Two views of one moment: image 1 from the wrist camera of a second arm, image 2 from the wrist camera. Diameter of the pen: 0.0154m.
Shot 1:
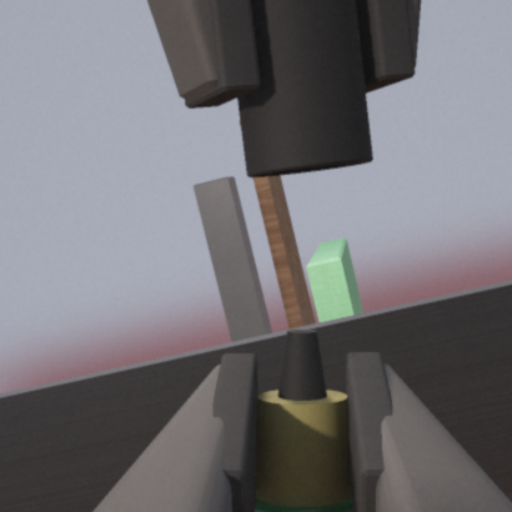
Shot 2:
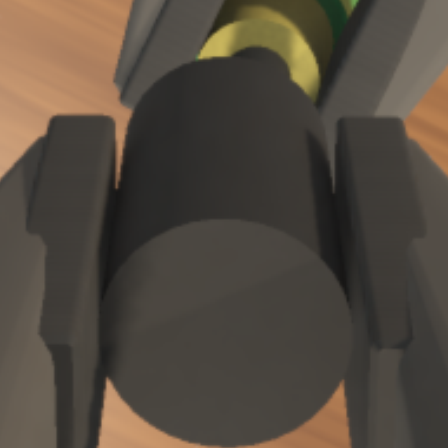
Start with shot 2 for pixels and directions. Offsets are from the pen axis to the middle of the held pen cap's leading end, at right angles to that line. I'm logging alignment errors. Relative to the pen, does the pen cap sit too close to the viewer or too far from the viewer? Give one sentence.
It sits too close to the viewer.
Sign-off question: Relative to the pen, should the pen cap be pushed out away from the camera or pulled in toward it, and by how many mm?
Out away from the camera, 3 mm
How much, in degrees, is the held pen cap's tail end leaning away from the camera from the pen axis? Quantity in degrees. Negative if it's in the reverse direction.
+1
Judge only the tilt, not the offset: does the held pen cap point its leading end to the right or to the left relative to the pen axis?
Left
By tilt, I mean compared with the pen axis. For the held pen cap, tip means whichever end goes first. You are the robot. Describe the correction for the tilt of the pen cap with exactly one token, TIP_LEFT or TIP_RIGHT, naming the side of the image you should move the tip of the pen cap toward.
TIP_RIGHT
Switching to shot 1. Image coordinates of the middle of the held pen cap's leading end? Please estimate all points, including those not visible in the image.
(310, 169)
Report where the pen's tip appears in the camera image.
(301, 331)
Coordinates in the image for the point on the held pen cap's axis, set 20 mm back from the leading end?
(293, 33)
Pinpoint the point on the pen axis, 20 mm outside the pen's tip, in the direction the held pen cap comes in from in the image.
(300, 200)
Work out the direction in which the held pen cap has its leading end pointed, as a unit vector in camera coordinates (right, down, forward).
[0.12, 0.99, 0.08]
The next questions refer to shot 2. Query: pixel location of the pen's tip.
(248, 107)
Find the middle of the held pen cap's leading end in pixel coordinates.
(225, 151)
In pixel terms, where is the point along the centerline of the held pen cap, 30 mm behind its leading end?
(224, 293)
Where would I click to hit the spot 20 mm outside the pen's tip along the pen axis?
(228, 170)
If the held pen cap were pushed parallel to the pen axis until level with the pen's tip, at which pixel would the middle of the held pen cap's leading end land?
(249, 74)
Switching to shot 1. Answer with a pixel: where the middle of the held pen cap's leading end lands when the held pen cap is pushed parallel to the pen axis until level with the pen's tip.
(311, 333)
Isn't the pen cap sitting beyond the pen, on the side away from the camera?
No
